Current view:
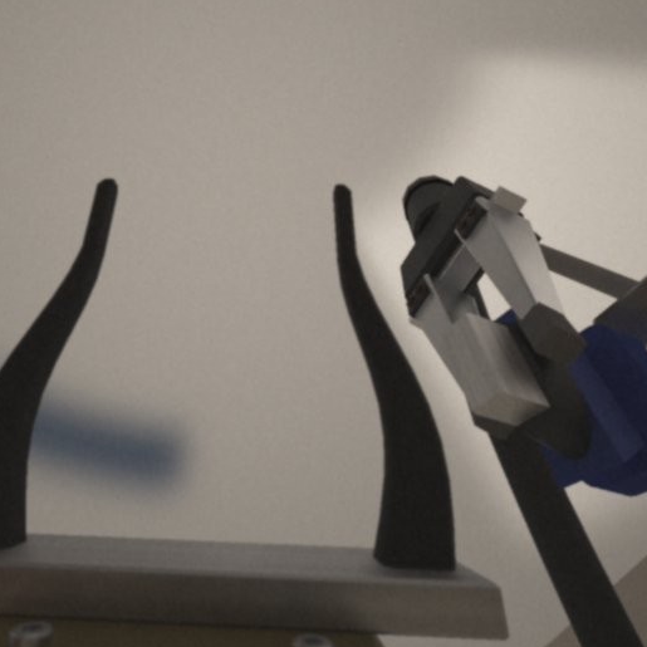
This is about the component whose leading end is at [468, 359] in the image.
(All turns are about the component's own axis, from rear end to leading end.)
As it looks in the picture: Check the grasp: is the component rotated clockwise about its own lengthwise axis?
yes
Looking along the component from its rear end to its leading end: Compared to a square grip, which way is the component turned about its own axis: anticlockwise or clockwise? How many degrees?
anticlockwise, 15 degrees
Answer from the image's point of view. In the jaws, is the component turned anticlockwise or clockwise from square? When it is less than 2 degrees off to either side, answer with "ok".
clockwise
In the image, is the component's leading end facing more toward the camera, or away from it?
toward
